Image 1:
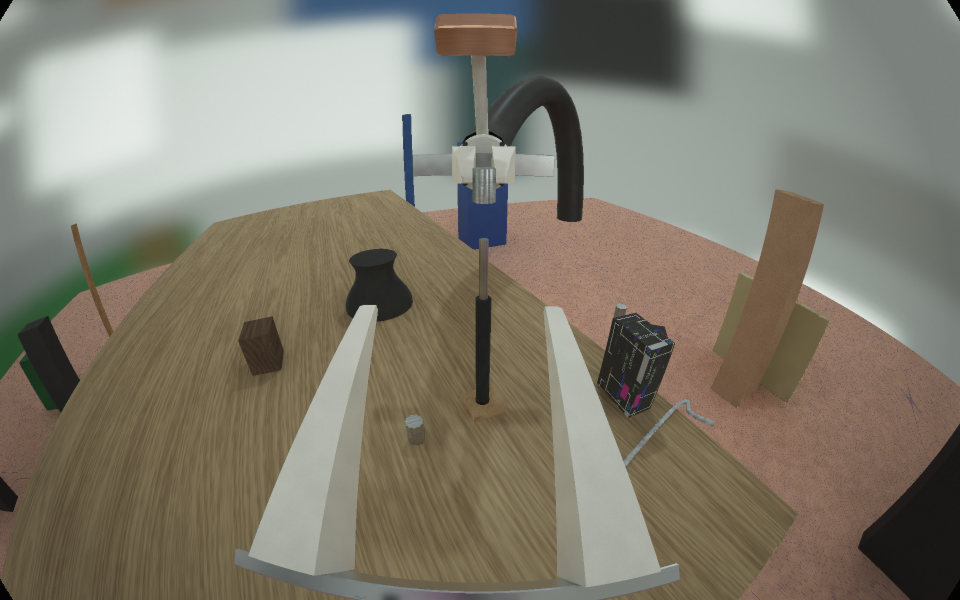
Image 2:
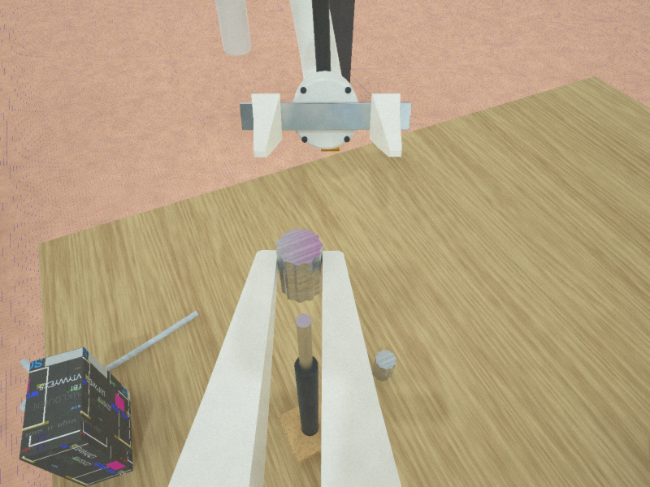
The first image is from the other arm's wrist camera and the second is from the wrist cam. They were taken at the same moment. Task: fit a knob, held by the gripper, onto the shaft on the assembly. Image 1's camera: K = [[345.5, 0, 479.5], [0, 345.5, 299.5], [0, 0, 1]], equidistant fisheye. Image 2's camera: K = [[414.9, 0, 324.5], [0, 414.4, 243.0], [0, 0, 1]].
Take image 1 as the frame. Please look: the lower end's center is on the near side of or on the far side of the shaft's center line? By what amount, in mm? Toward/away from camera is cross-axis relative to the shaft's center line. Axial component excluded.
near side, 0.1 mm
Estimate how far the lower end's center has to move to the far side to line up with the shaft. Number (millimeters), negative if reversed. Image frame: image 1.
0.1
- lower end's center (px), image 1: x=484, y=201
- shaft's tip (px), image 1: x=483, y=239
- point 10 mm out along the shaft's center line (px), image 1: x=483, y=225
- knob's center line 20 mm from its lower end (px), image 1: x=484, y=171
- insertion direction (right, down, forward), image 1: [0.00, 0.88, 0.47]
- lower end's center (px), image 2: x=301, y=284
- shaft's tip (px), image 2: x=303, y=320
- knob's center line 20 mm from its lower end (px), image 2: x=299, y=250
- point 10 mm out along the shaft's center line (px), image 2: x=302, y=308
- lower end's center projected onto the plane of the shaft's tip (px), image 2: x=303, y=320
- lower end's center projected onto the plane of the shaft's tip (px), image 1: x=483, y=239
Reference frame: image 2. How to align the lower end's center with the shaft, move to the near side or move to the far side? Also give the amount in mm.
near side, 0.1 mm
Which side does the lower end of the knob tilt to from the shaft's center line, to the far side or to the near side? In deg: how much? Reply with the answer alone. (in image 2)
0.0 degrees
